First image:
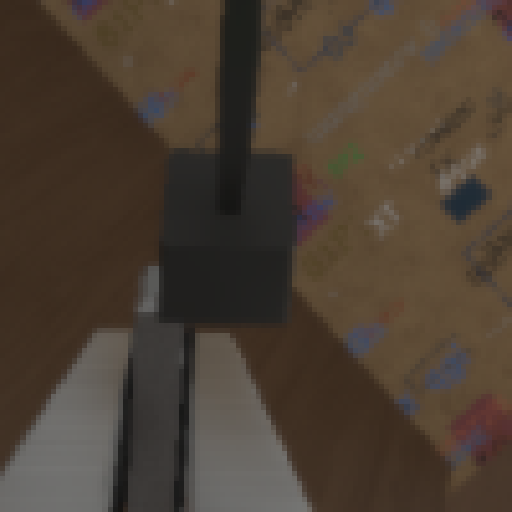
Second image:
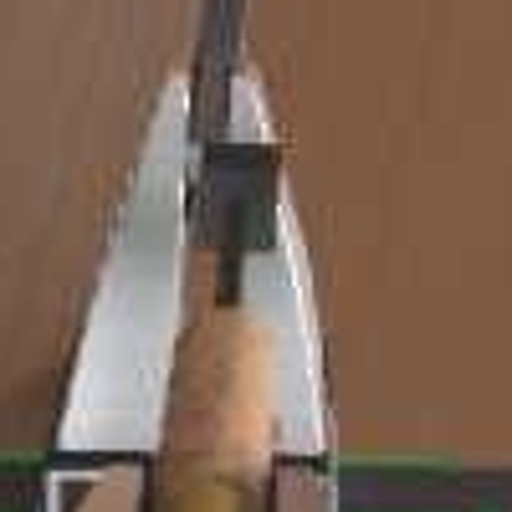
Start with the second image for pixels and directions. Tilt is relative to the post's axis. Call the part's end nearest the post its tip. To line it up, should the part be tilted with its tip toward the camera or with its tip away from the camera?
Tilt it 3° with its tip away from the camera.
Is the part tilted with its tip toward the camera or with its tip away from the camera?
It's tilted 3° with its tip toward the camera.
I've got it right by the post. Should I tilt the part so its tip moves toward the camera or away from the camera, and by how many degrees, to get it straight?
Tip away from the camera, 3°
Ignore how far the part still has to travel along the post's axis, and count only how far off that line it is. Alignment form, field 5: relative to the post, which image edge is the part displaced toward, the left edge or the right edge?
Right edge
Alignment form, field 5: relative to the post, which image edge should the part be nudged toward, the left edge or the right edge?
Left edge
